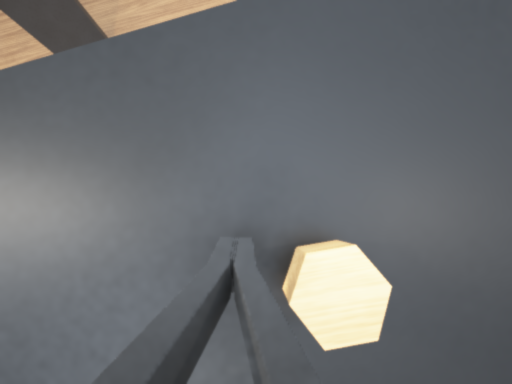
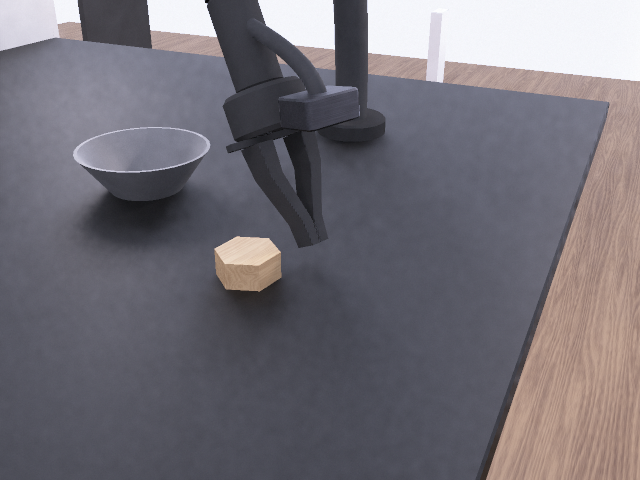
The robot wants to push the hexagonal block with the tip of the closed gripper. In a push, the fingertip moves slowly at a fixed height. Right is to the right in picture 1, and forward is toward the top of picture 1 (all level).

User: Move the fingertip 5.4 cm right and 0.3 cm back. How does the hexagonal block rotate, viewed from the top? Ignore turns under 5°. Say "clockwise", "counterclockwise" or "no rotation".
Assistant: clockwise
